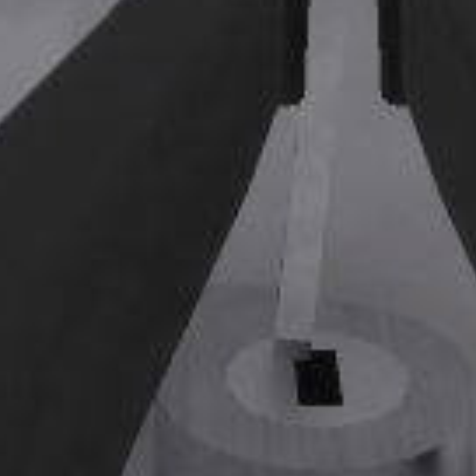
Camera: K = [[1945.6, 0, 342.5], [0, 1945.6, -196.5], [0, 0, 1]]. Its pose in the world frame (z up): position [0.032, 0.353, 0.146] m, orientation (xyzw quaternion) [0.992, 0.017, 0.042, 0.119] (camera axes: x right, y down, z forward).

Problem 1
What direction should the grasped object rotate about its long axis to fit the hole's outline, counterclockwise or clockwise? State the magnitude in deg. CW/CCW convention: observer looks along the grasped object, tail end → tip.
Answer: 5° counterclockwise
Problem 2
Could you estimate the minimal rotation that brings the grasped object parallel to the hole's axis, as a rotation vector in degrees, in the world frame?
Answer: [1, 0, 4]
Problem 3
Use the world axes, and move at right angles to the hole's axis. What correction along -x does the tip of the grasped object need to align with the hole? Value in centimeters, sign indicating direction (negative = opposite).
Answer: -0.2
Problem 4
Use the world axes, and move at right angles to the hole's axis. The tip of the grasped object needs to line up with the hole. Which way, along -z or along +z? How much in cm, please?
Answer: 0.3 cm +z
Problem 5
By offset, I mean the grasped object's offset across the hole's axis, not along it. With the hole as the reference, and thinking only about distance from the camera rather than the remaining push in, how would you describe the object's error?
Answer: Further from the camera than the target
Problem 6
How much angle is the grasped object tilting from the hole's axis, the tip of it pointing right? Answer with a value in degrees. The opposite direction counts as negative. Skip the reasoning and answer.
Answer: -3
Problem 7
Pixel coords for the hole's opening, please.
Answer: (317, 377)
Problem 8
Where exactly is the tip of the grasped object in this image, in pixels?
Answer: (290, 352)
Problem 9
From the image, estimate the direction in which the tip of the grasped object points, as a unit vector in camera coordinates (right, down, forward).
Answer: [-0.10, 0.97, 0.22]
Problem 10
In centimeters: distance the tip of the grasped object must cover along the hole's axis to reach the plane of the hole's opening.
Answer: 0.0 cm
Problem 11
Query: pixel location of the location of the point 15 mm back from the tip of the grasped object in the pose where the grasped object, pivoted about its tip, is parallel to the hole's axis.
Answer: (298, 166)
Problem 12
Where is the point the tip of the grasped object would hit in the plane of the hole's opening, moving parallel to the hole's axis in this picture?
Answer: (290, 356)
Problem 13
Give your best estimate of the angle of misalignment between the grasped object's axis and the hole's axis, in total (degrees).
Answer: 4
